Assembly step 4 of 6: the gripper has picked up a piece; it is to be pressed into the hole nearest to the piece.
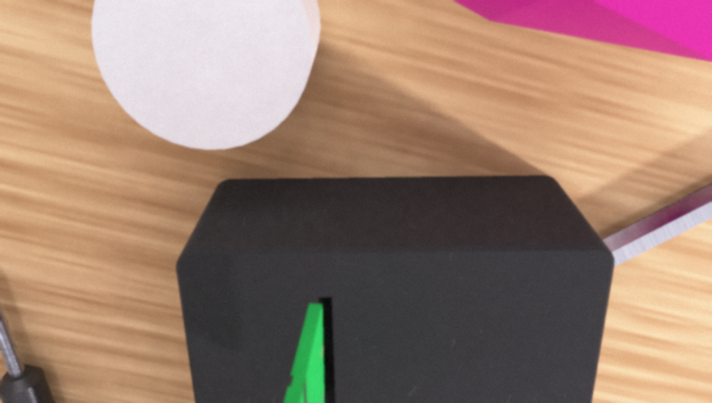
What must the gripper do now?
Swing the piece's tail end 4° right, pivoting on its leading end. Shift the piece 2 mm right and 4 mm away from the camera. Then guide it straight in.
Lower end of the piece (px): (317, 362)
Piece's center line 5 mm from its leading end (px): (313, 381)
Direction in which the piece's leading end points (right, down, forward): [0.07, -0.40, 0.91]
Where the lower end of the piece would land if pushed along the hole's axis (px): (319, 336)
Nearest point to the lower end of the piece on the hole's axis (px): (325, 380)
